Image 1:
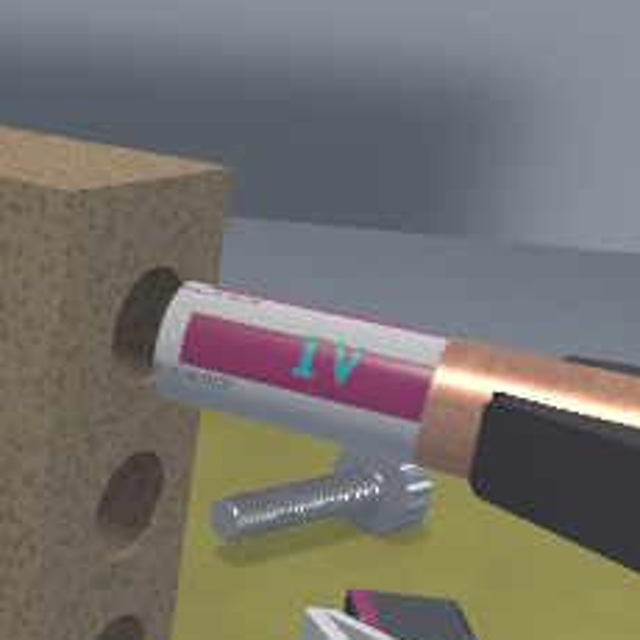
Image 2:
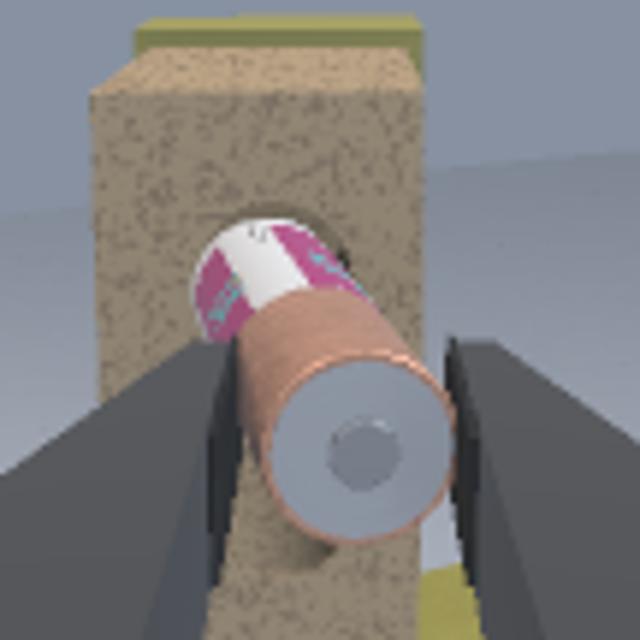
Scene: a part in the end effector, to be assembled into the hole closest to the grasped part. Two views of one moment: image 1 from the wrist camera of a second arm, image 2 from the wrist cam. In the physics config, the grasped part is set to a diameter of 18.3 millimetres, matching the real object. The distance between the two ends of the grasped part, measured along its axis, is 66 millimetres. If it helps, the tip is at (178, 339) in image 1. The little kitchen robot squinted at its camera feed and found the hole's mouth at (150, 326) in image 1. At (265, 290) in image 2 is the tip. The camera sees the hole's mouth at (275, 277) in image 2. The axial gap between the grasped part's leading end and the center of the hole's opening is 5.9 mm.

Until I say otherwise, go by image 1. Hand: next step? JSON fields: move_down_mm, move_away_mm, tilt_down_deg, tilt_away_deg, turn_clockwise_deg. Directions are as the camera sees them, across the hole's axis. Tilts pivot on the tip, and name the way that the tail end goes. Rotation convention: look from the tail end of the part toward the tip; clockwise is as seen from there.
{"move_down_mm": -0.7, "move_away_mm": 0.8, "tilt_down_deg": 3, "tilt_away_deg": -10, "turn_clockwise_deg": 0}

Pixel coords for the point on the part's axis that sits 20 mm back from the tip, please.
(304, 370)

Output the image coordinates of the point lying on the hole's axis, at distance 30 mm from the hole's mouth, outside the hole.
(324, 378)

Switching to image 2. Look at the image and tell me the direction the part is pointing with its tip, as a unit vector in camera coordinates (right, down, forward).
[-0.17, -0.28, 0.95]

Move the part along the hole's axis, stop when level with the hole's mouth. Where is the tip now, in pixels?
(267, 280)

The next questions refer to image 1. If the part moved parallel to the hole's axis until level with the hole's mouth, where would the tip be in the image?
(146, 330)

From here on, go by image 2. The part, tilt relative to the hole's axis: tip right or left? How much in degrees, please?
10° left

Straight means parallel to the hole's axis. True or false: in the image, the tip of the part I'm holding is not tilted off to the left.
False

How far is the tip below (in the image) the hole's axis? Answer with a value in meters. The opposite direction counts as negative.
0.0004
